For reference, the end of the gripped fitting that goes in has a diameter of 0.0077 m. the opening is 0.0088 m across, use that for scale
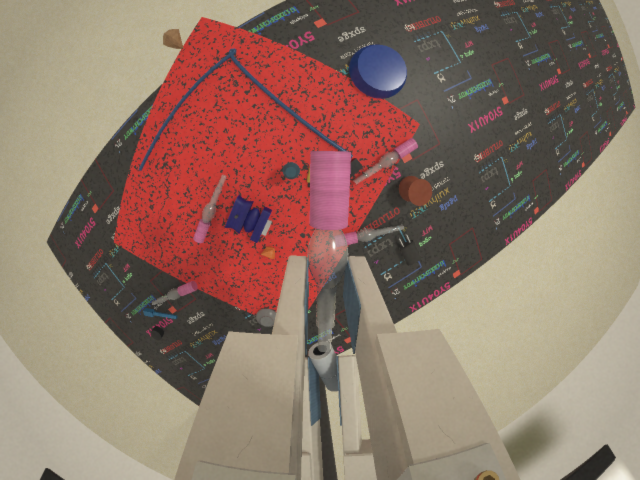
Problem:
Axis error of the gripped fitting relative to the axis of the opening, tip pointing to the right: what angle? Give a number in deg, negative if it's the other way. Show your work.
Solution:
Tip at [324, 347]
50 mm back along its center line: [327, 273]
If it were straight, that would be at [293, 278]
The difference has a component of 33.1 px to the right
At about 2.06 px/mm, that's 33.1 / 2.06 = 16.1 mm
Its back end leans asin(16.1 / 50) = 19° that way, so its tip points to the left
So: -19
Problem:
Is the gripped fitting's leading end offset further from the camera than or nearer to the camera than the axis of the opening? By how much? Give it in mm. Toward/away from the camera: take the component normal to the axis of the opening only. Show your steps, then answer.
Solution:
Tip at [324, 347], opening at [319, 350]
Gap along the axis ≈ 2.2 mm
Pushed straight in, it lands at [325, 350]
Its miss has a component of 2.4 px nearer to the camera
Scale that way ≈ 1.14 px/mm
Offset = 2.4 / 1.14 = 2.1 mm
So: nearer, 2.1 mm
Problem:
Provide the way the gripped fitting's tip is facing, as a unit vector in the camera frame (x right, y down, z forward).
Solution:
[-0.02, 0.94, 0.35]
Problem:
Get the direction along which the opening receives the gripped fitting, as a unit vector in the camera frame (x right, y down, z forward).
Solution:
[0.31, 0.88, 0.35]
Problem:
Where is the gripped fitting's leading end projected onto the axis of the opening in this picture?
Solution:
[318, 347]
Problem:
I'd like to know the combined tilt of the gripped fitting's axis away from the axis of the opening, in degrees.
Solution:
19 degrees
